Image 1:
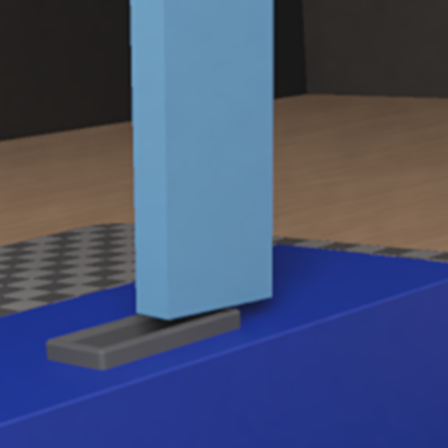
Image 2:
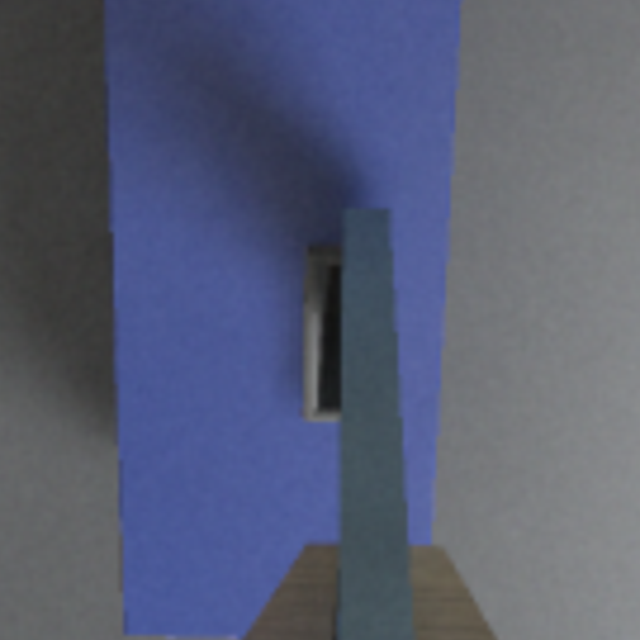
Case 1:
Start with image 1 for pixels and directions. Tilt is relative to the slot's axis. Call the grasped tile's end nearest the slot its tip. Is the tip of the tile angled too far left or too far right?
Too far left
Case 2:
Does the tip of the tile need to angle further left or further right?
Further right
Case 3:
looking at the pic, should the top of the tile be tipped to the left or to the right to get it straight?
left
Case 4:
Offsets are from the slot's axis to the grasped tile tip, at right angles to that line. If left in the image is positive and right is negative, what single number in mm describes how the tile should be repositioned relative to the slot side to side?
+9 mm
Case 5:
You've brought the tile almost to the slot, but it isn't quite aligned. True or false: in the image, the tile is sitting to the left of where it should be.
False
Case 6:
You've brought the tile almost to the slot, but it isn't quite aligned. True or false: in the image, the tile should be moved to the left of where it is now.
True
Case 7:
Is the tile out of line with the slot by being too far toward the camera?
No
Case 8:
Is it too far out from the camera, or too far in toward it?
Too far out from the camera, 5 mm.
